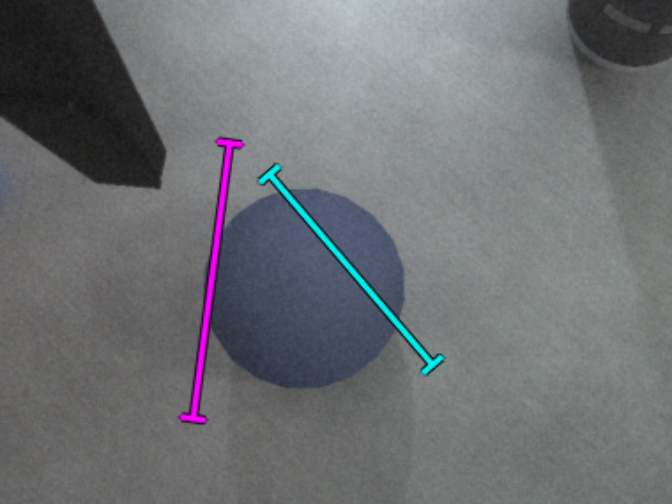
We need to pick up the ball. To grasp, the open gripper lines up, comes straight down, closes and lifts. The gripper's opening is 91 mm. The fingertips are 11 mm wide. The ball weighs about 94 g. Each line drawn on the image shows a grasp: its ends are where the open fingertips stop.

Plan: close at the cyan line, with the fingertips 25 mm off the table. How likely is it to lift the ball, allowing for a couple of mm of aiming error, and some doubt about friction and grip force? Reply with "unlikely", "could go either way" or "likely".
likely
